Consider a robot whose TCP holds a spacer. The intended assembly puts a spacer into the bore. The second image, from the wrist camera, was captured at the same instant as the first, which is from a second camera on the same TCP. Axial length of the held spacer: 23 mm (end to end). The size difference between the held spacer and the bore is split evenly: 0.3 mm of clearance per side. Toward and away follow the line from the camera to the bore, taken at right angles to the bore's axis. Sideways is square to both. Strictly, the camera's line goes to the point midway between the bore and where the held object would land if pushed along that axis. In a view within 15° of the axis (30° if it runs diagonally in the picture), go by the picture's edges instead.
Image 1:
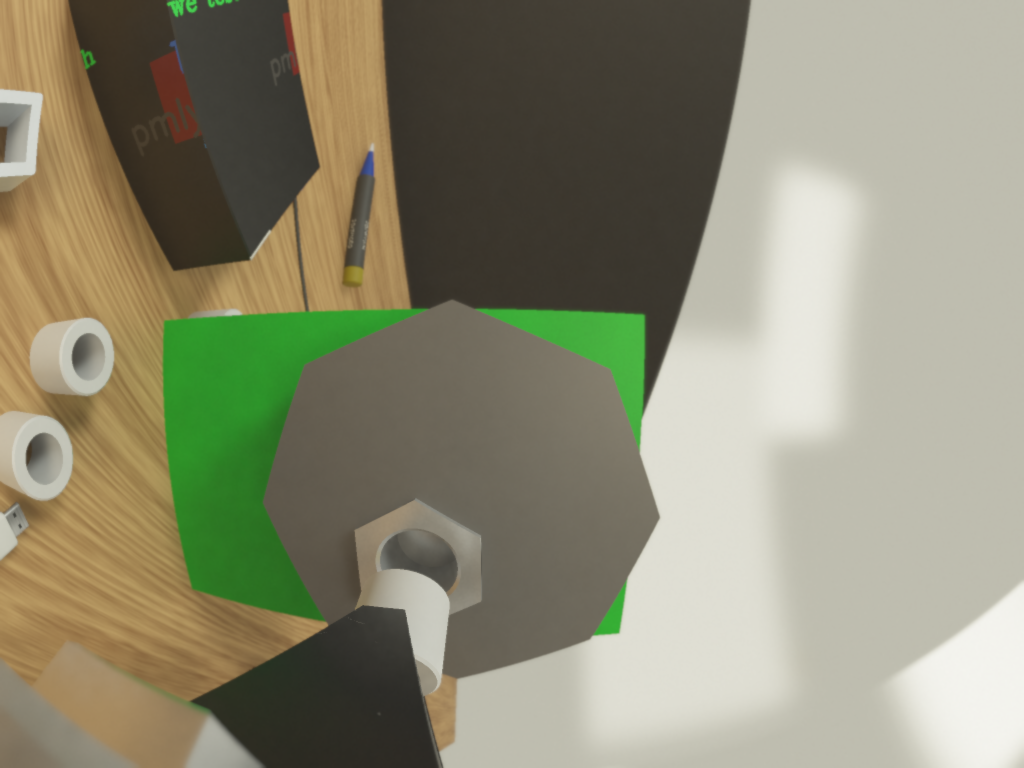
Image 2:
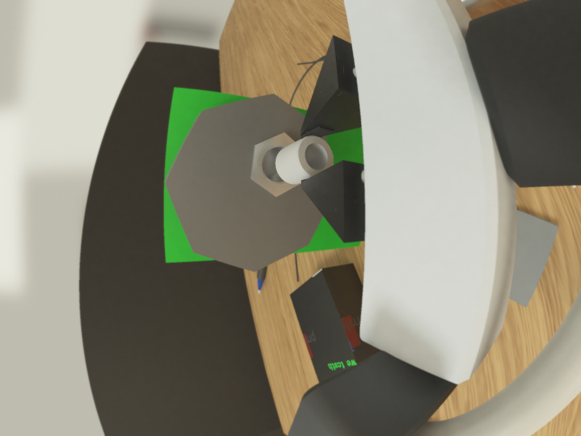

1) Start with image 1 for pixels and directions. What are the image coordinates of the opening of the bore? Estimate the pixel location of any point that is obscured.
(417, 567)
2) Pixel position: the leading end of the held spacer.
(405, 600)
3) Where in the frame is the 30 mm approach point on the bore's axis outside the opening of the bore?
(391, 630)
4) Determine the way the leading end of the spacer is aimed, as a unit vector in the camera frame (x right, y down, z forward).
[-0.03, -0.31, 0.95]
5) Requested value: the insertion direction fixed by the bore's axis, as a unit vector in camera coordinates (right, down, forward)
[-0.02, -0.05, 1.00]
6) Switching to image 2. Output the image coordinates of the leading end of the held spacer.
(293, 165)
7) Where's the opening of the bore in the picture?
(280, 164)
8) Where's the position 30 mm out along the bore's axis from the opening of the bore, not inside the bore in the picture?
(306, 169)
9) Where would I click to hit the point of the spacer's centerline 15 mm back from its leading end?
(307, 159)
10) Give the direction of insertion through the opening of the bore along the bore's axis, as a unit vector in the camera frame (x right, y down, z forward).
[-0.48, -0.27, 0.83]
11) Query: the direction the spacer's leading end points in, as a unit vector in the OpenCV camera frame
[-0.48, -0.01, 0.88]
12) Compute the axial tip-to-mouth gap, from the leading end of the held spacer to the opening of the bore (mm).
16 mm
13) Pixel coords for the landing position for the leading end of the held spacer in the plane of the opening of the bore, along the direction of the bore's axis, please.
(280, 163)
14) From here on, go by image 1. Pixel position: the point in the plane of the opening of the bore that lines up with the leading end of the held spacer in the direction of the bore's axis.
(417, 571)
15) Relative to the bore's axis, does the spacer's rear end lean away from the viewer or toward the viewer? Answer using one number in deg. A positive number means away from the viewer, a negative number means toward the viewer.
+14
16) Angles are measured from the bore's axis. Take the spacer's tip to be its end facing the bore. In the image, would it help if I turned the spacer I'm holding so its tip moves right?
Yes
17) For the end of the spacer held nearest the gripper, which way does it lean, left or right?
right
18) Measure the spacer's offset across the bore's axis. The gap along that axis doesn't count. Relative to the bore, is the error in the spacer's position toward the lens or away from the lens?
Away from the lens
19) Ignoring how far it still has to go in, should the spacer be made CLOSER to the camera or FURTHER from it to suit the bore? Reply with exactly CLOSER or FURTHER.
CLOSER
